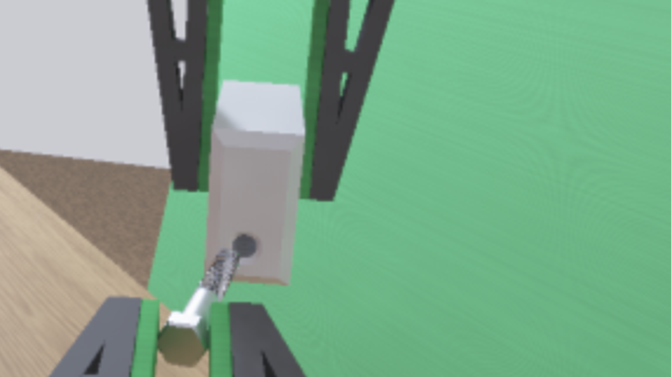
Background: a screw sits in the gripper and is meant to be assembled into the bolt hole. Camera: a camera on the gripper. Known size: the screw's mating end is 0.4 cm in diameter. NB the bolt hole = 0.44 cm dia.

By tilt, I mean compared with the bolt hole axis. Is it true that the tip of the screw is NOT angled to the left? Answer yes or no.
yes
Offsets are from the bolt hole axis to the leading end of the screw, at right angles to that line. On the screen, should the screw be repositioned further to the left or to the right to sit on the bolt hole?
It should be repositioned further to the right.
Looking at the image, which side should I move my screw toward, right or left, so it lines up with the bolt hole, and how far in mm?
Right, 2 mm
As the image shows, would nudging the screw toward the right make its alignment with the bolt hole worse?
No
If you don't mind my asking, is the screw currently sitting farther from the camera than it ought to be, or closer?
closer
